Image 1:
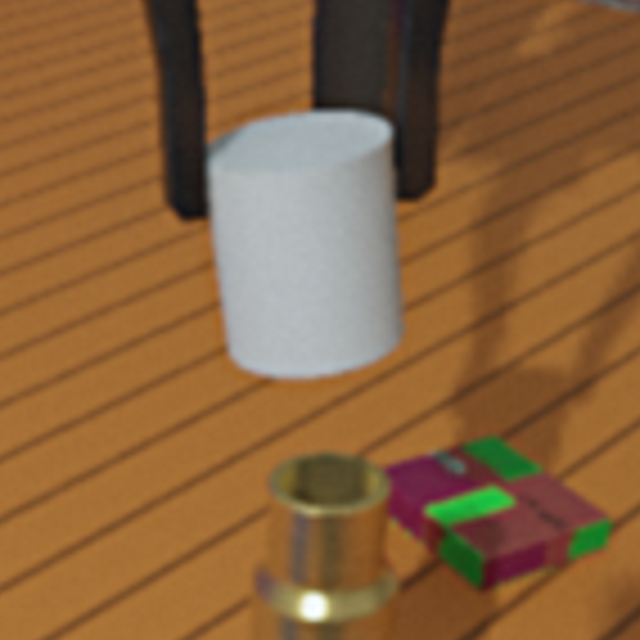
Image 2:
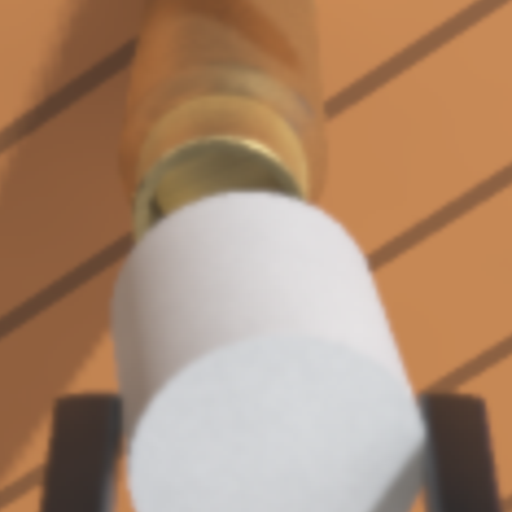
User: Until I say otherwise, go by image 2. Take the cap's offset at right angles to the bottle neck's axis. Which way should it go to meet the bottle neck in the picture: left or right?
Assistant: Left

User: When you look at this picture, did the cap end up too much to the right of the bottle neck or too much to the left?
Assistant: right

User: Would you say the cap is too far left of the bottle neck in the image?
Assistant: No

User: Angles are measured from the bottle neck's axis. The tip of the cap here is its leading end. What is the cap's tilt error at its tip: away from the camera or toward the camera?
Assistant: The tip is off by 4° toward the camera.

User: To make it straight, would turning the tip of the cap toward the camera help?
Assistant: No

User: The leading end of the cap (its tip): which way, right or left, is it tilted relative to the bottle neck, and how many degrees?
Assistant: Left, 7°
